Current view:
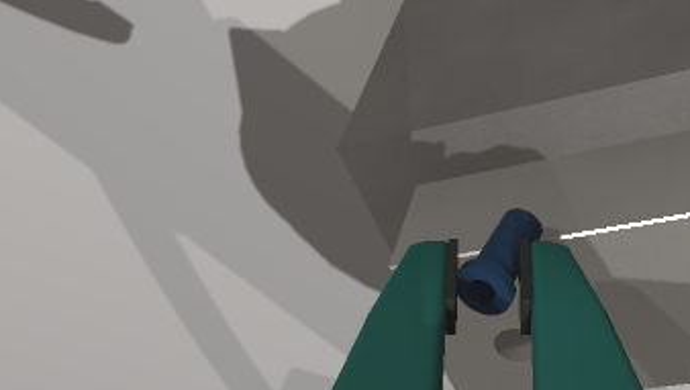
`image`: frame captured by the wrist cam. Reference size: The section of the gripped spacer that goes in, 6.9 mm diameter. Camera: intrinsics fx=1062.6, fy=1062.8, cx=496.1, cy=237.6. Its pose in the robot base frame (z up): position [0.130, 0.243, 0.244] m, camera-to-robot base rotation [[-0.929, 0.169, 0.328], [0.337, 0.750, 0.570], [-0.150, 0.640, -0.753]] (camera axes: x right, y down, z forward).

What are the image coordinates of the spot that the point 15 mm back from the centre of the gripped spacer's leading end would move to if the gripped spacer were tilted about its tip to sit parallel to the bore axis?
[509, 290]

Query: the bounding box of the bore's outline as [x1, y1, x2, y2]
[493, 329, 539, 361]

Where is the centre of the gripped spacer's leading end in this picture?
[522, 226]

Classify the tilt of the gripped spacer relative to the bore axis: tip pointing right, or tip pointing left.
right

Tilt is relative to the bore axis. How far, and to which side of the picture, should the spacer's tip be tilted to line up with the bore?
14° to the left

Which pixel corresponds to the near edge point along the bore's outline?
[520, 329]

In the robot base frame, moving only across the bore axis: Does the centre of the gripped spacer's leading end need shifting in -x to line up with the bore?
no

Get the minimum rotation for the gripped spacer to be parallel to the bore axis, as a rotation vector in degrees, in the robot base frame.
[-5, -13, 0]

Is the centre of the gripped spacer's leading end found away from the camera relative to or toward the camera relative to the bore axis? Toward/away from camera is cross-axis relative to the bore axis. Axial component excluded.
toward

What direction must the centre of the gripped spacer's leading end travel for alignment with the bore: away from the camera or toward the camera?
away

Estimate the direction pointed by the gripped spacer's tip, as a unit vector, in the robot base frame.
[-0.22, 0.08, -0.97]

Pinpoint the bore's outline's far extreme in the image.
[513, 361]

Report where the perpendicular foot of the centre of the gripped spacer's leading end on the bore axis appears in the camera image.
[515, 354]

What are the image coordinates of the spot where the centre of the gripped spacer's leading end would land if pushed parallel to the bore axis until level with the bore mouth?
[524, 217]

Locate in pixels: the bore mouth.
[516, 345]

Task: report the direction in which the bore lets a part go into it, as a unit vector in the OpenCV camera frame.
[0.15, -0.64, 0.75]
